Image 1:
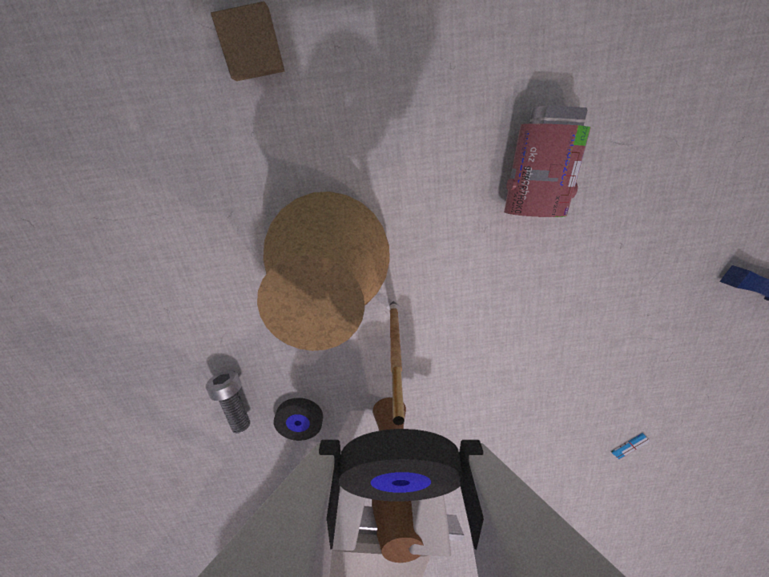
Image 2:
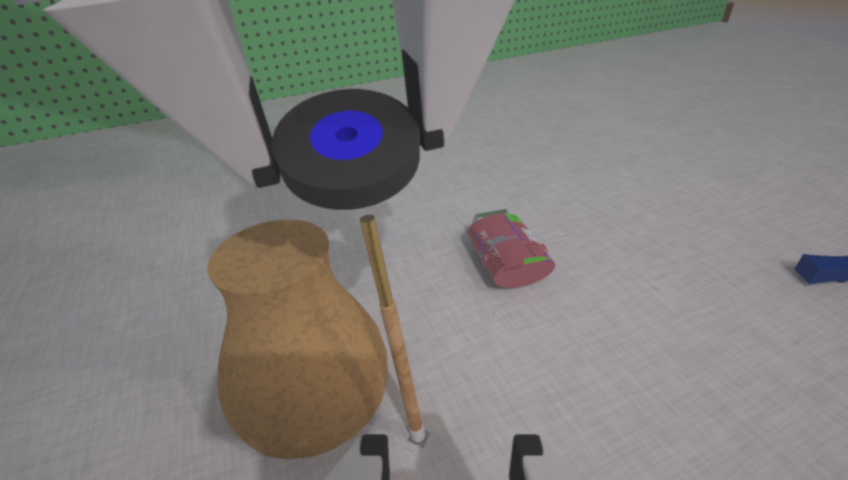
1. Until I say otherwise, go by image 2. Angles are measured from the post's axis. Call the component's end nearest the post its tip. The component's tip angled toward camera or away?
away

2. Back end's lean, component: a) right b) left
a

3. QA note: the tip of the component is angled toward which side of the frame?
Left

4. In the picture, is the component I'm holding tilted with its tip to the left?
Yes

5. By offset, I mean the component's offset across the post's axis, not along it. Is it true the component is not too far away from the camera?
No
